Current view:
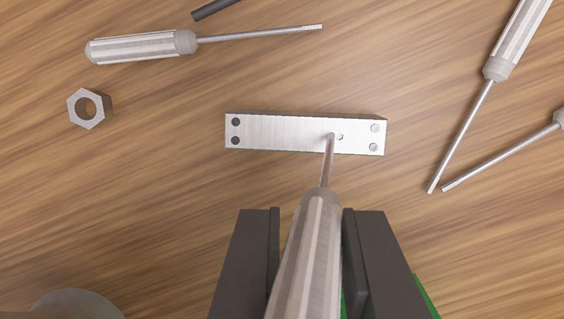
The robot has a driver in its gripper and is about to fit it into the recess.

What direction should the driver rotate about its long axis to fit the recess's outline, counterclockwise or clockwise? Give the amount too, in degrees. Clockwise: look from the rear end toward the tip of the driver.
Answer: Hard to tell from this view: somewhere between 18° clockwise and 12° counterclockwise. I'd look again from closer, or from another side.
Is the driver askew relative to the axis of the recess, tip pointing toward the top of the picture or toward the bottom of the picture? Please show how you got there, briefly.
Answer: Tip at (331, 135)
50 mm back along its center line: (324, 182)
If it were straight, that would be at (341, 154)
The difference has a component of 28.7 px toward the bottom of the picture
At about 3.11 px/mm, that's 28.7 / 3.11 = 9.2 mm
Its rear end leans asin(9.2 / 50) = 11° that way, so its tip points toward the top of the picture
So: Up
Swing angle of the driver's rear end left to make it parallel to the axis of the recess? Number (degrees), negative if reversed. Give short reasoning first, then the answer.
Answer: Tip at (331, 135)
50 mm back along its center line: (324, 182)
If it were straight, that would be at (341, 154)
The difference has a component of 15.7 px left
At about 3.21 px/mm, that's 15.7 / 3.21 = 4.9 mm
Its rear end leans asin(4.9 / 50) = 6° that way, so its tip points right
So: -6
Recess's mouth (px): (339, 136)
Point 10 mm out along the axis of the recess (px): (341, 139)
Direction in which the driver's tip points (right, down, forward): [0.17, -0.36, 0.92]
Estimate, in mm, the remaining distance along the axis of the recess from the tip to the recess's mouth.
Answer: Unclear from nearly end-on: probably 0 to 7 mm. A look from the side would help.
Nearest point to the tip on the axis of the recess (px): (340, 137)
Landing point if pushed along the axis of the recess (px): (331, 134)
